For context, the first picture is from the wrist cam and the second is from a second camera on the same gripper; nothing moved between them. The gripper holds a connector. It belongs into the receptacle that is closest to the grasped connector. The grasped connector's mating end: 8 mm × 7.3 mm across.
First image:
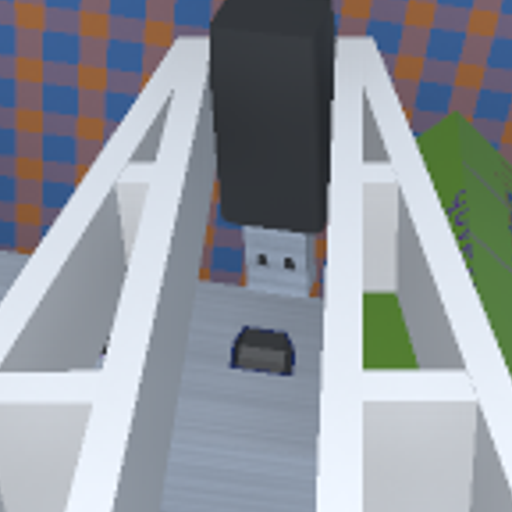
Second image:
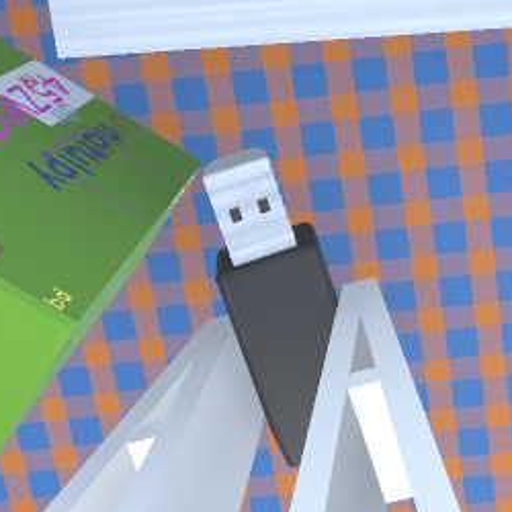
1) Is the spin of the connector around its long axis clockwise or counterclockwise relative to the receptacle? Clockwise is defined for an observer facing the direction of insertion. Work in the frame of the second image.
Clockwise

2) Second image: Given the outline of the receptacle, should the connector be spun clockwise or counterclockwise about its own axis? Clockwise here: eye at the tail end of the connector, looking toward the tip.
Counterclockwise

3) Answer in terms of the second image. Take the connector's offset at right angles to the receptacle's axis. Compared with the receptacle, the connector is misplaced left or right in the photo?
Left

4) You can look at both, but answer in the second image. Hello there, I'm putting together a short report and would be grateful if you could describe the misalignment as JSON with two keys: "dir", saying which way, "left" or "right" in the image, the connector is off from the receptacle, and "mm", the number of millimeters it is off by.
{"dir": "left", "mm": 1.0}

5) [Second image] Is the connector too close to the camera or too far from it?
Too close

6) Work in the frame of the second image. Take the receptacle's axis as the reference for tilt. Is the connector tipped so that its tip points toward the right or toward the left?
Its tip points toward the left.

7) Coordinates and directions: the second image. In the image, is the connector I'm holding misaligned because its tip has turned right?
No
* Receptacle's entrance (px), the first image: (263, 350)
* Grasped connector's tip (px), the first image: (285, 277)
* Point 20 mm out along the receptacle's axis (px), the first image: (286, 244)
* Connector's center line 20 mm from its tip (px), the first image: (279, 153)
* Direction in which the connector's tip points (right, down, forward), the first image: [-0.01, 0.84, 0.55]
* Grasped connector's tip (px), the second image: (234, 159)
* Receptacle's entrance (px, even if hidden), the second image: (226, 23)
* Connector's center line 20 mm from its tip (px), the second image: (284, 303)
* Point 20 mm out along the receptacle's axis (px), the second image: (245, 181)
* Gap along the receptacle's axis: 16.4 mm
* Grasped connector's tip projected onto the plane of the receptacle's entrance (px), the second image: (217, 27)
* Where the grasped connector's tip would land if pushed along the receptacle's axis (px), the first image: (266, 363)

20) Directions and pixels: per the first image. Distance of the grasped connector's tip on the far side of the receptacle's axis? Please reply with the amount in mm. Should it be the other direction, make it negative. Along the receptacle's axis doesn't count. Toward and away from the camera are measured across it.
-2.3

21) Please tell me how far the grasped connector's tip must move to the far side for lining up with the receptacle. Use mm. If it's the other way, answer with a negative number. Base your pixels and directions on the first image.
2.3
